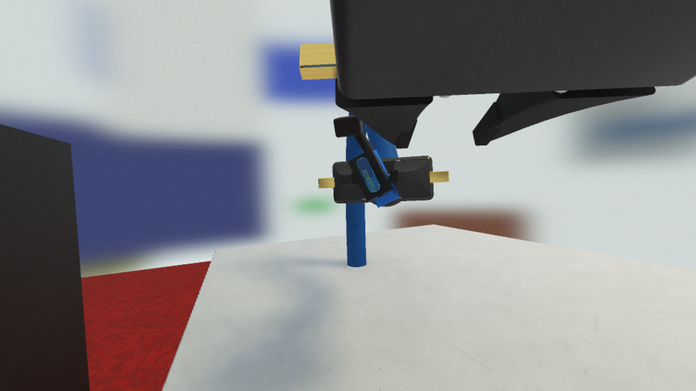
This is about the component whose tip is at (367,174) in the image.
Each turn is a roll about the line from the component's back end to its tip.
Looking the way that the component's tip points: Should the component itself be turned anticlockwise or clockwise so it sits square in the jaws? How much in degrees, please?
anticlockwise, 24°
